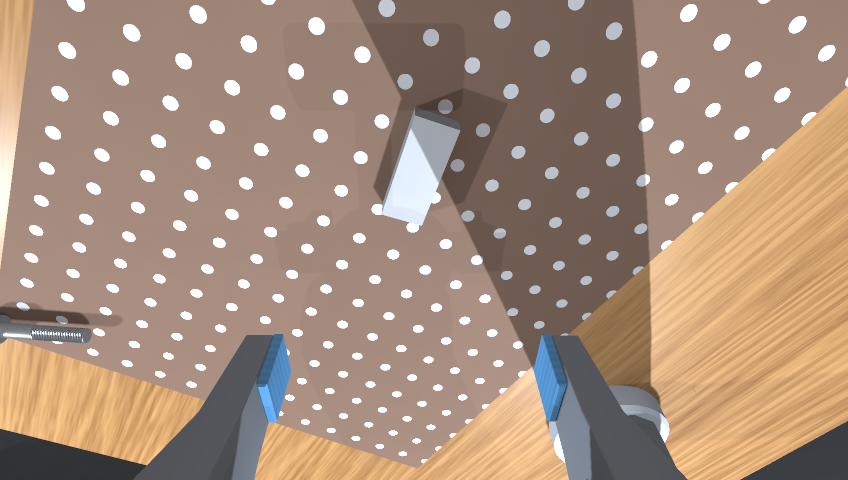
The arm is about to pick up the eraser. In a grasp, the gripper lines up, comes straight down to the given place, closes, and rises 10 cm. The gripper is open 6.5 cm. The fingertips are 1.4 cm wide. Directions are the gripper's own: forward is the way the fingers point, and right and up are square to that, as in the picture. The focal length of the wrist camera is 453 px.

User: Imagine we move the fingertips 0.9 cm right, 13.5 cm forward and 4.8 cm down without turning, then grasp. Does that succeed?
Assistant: No
